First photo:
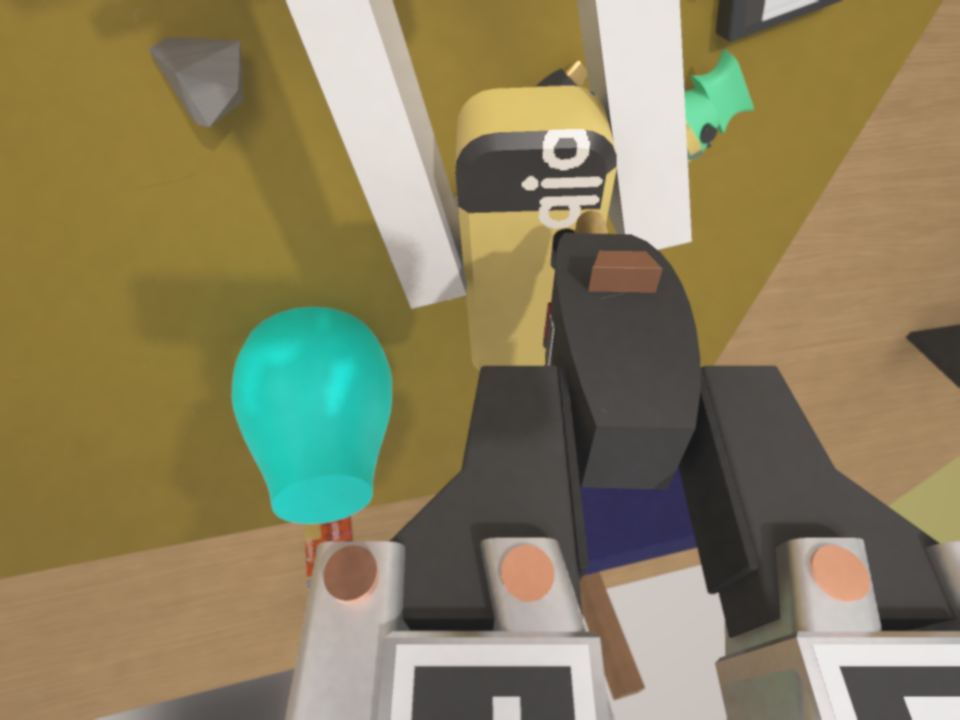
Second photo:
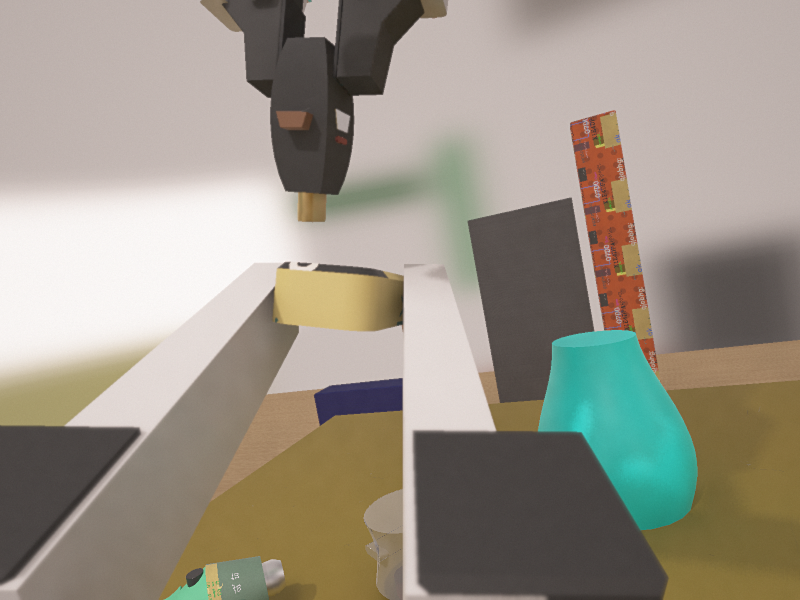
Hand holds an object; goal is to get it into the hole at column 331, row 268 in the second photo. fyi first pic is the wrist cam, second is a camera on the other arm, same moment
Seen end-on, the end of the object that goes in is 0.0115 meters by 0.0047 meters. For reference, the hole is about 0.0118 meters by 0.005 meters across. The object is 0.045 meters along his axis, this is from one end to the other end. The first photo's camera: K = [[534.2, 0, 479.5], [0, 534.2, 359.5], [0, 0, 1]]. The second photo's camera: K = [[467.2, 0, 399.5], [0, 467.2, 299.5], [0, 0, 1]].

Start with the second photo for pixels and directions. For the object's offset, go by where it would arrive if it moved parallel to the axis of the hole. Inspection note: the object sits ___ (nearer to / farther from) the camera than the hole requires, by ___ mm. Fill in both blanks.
Nearer to, 11.9 mm
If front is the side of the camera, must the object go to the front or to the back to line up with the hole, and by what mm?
To the back, 11.9 mm.
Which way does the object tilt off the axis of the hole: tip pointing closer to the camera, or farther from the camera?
Farther
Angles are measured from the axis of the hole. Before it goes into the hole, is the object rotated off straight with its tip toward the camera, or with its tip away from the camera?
It's rotated with its tip away from the camera.
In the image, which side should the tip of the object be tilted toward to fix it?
Left
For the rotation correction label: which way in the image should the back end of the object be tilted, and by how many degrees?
Right, 3°
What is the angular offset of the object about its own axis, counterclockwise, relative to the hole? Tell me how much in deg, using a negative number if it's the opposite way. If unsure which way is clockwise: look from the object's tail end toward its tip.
-2
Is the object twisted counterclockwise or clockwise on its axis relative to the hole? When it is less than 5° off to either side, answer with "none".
none
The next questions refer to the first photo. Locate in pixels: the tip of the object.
[586, 239]
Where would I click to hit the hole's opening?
[563, 250]
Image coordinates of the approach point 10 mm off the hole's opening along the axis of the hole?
[568, 286]
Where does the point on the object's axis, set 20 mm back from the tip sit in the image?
[603, 314]
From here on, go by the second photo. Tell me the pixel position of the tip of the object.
[311, 221]
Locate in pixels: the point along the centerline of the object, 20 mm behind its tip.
[313, 146]
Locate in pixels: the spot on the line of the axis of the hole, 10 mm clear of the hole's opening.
[334, 235]
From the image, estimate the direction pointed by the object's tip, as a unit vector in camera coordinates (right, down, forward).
[-0.06, 0.98, 0.20]
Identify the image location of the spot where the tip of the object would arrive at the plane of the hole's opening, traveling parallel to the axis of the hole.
[308, 264]
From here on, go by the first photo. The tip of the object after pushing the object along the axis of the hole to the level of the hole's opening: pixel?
[579, 194]
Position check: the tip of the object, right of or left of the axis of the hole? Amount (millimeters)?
4.4 mm right
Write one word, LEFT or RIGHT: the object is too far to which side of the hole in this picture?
RIGHT
